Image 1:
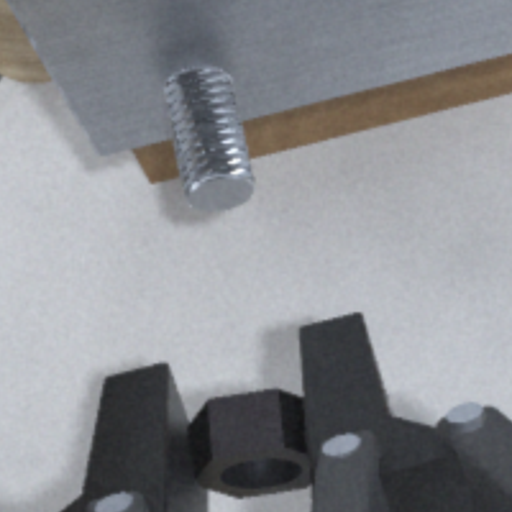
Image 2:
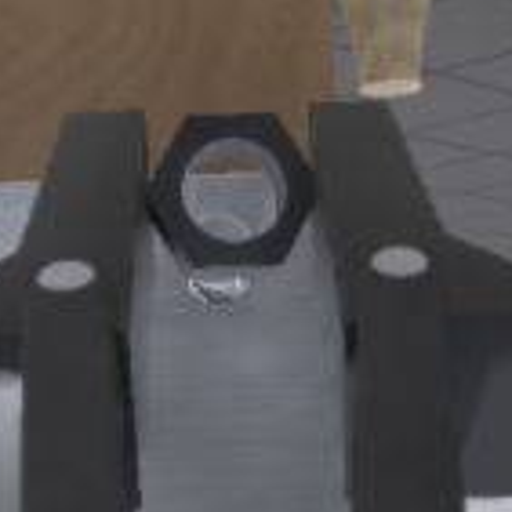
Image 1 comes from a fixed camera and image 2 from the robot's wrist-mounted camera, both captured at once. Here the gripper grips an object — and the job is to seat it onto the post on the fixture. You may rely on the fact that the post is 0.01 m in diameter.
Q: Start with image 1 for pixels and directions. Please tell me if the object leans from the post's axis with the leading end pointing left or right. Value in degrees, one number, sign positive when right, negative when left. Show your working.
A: Leading end at (255, 414)
10 mm back along its center line: (262, 484)
If it were straight, that would be at (270, 482)
The difference has a component of 8.2 px left
At about 7.77 px/mm, that's 8.2 / 7.77 = 1.1 mm
Its tail end leans asin(1.1 / 10) = 6° that way, so its leading end points right
Answer: 6
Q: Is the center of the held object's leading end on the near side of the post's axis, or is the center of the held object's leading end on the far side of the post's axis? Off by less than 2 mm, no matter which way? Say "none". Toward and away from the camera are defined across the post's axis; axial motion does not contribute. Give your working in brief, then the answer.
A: Leading end at (255, 414), post at (221, 195)
Gap along the axis ≈ 33.0 mm
Pushed straight on, it lands at (210, 198)
Its miss has a component of 0.8 px to the far side
Scale that way ≈ 3.5 px/mm
Offset = 0.8 / 3.5 = 0.2 mm
Answer: none
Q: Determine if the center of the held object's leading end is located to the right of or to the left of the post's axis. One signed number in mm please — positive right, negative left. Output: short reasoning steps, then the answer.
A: Leading end at (255, 414), post at (221, 195)
Gap along the axis ≈ 33.0 mm
Pushed straight on, it lands at (210, 198)
Its miss has a component of 11.3 px left
Scale that way ≈ 7.42 px/mm
Offset = 11.3 / 7.42 = 1.5 mm
Answer: -1.5
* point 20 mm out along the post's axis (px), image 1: (248, 324)
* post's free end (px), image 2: (217, 250)
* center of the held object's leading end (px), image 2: (226, 205)
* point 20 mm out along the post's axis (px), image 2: (214, 225)
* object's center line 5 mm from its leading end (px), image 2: (231, 196)
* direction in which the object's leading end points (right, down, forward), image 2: [-0.12, 0.23, 0.97]
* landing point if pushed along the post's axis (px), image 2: (228, 250)
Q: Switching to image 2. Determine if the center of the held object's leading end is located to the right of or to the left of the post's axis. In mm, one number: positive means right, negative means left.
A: 1.5
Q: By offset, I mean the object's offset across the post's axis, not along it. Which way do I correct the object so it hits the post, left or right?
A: left
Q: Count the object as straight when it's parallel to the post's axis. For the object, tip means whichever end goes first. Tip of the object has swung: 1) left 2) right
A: 1
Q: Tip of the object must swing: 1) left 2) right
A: 2
